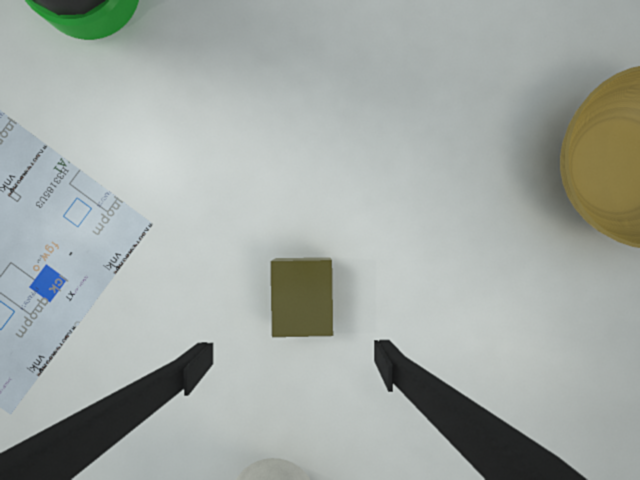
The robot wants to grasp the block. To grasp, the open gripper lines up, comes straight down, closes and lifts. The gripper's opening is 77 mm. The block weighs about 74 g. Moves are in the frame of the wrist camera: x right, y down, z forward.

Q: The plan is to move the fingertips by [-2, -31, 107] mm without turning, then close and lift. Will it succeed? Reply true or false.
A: true

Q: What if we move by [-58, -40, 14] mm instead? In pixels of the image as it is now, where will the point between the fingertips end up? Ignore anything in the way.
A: [187, 265]

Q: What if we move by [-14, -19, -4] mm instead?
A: [263, 314]

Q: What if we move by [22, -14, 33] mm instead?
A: [335, 307]

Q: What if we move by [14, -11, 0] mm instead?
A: [322, 329]

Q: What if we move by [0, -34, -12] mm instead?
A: [291, 284]

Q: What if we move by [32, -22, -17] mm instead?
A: [365, 314]

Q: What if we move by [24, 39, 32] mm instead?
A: [339, 396]

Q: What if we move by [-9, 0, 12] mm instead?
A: [279, 342]
